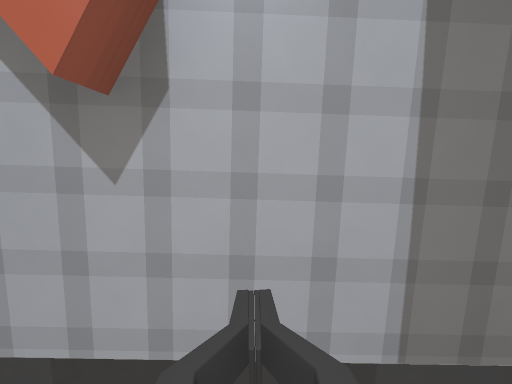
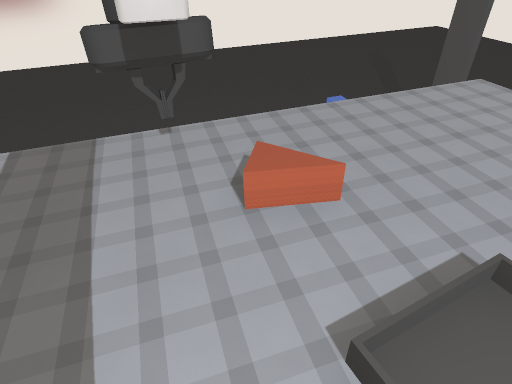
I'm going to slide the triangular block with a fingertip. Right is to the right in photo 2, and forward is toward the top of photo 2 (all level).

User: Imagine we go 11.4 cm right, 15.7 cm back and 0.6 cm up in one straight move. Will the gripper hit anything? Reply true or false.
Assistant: false
